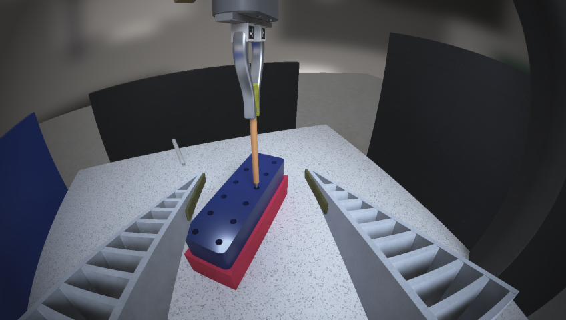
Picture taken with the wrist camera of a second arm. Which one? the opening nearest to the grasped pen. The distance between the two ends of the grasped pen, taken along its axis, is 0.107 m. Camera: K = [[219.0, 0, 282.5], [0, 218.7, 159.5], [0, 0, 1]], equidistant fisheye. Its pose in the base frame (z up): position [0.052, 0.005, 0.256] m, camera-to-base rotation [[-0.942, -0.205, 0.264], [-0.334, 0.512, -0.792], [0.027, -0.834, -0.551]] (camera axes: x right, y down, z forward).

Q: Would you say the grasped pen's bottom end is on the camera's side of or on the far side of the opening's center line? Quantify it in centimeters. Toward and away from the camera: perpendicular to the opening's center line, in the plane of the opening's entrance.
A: 0.01 cm to the far side
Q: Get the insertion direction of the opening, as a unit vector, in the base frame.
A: [0.00, 0.00, -1.00]
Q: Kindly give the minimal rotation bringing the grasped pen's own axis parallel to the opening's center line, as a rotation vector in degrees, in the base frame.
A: [0, 0, 0]
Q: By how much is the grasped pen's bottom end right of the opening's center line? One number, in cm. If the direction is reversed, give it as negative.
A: 0.00
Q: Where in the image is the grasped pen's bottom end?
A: [256, 187]
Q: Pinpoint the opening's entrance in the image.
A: [256, 187]
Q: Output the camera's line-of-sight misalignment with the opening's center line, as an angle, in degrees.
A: 49
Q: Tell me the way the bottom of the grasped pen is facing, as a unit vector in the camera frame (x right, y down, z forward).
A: [-0.03, 0.83, 0.55]
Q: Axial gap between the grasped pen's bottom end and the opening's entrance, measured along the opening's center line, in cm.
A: 0.01 cm
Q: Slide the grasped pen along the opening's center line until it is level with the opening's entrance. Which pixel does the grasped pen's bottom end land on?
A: [256, 187]
